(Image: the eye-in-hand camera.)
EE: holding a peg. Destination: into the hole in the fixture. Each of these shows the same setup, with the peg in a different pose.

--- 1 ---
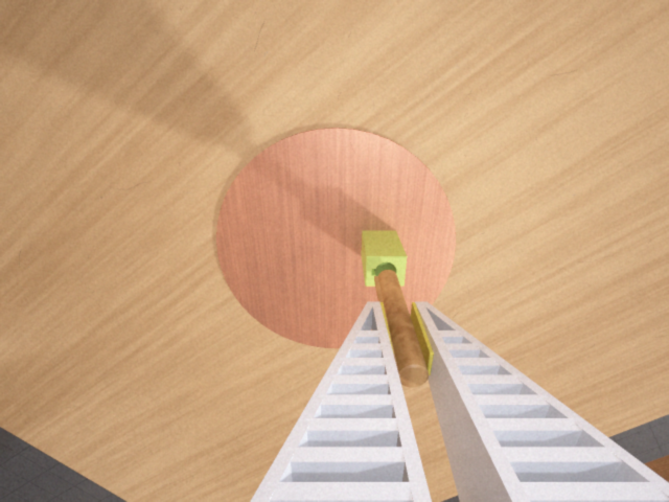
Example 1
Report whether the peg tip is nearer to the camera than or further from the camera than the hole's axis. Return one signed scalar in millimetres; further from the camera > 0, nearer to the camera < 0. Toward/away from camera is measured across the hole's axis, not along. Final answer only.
0.0
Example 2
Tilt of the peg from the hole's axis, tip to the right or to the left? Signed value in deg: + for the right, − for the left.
0
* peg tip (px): (387, 277)
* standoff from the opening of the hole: 4.7 mm

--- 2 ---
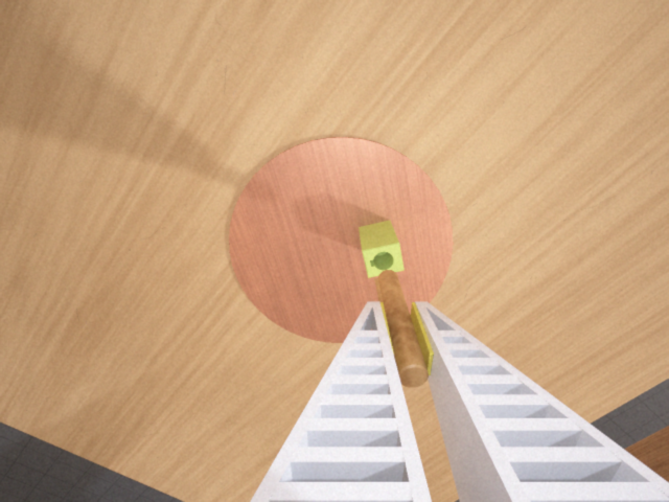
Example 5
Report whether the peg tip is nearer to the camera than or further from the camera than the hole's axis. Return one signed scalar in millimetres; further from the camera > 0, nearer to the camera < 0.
0.0
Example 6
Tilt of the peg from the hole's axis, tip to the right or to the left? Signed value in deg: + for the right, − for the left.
0
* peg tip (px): (387, 277)
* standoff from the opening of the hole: 14.4 mm
